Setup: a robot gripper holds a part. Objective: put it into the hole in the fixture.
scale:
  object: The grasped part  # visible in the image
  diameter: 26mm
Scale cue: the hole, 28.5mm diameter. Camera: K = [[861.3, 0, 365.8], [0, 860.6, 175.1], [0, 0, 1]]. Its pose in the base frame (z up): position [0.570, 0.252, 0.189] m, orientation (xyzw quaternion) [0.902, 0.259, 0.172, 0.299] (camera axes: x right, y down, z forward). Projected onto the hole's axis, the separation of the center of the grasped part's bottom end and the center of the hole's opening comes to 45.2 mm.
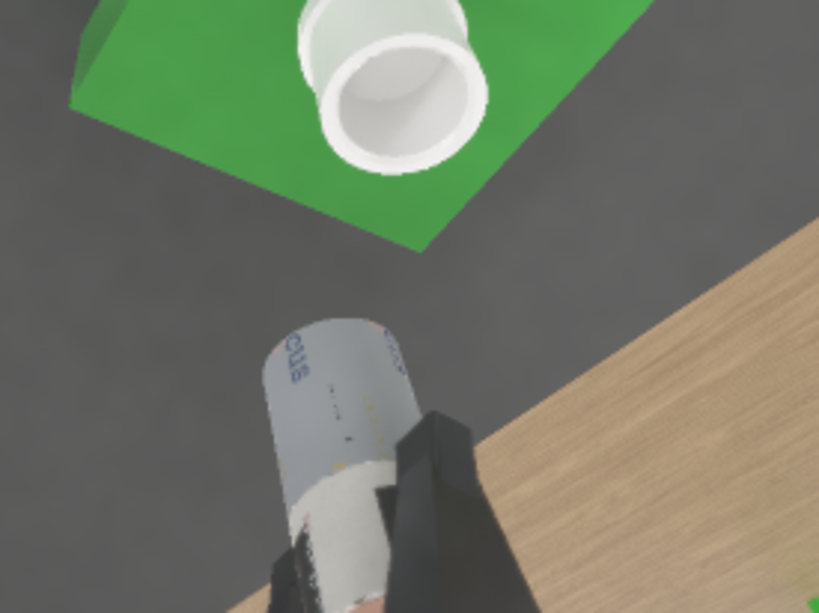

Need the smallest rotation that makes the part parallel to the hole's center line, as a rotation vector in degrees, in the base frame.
[3, -3, 0]

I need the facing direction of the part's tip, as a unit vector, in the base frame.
[-0.05, -0.05, -1.00]

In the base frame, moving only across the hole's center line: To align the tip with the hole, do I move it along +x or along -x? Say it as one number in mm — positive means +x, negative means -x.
+3.6

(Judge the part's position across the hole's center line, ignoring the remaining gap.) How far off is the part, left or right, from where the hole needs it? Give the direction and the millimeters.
26.2 mm left

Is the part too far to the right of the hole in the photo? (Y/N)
N

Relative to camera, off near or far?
Far

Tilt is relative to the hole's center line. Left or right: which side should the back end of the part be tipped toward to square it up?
Left

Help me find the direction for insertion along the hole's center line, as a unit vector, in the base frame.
[0.00, 0.00, -1.00]

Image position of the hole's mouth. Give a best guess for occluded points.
(404, 108)

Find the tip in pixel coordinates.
(331, 363)

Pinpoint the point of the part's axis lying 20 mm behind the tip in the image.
(354, 453)

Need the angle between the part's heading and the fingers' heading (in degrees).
15

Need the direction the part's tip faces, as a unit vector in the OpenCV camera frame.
[-0.23, -0.61, 0.76]

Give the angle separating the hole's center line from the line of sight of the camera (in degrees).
37

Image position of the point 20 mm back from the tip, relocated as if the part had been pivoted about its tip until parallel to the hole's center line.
(345, 456)

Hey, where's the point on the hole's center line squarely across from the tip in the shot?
(454, 256)

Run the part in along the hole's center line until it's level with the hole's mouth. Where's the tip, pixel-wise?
(306, 207)
